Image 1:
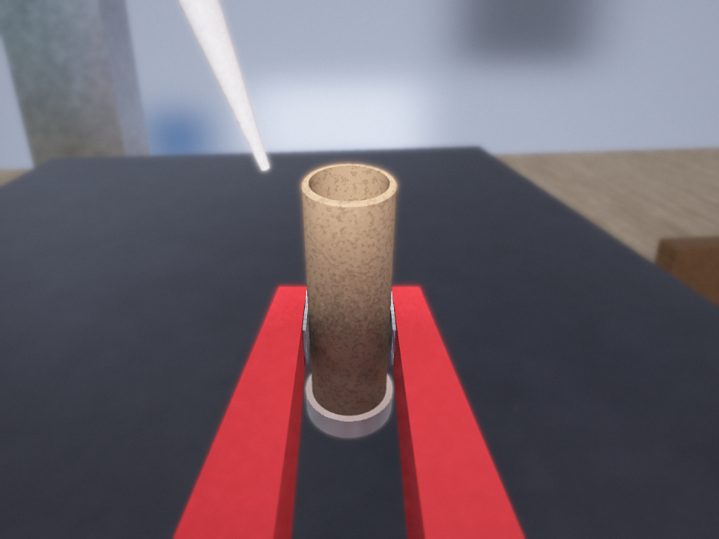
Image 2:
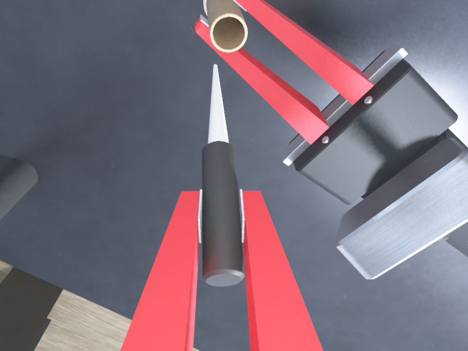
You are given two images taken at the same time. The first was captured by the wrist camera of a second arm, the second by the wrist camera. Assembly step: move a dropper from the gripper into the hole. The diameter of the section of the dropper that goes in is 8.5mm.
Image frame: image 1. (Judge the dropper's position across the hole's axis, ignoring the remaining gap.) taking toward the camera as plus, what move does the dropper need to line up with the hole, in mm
-2 mm

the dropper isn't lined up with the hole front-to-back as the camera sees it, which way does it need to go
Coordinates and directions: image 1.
back, away from the camera

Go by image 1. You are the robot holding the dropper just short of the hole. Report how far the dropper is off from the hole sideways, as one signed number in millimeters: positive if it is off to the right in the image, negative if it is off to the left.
-15 mm

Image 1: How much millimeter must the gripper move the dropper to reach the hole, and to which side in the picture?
15 mm to the right

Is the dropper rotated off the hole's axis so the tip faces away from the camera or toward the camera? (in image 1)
Away

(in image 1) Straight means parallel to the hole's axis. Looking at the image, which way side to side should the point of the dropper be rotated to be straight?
Left

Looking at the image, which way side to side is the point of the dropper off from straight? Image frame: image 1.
Right
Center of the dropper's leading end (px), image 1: (265, 167)
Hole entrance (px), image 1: (349, 182)
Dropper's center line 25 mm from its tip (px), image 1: (206, 19)
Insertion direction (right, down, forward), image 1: [-0.01, 0.82, 0.57]
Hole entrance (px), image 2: (228, 33)
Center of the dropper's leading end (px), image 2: (215, 65)
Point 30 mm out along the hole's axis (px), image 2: (234, 58)
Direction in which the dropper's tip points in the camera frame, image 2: [-0.05, -0.81, 0.59]
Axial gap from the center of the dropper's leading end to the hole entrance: 0.4 cm
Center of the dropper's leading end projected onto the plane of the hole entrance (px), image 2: (214, 62)
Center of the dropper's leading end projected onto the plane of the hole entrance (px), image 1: (267, 189)

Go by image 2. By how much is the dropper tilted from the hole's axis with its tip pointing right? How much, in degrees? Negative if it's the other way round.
+4.3

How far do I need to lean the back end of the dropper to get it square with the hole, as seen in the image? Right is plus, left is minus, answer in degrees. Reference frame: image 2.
4.3°
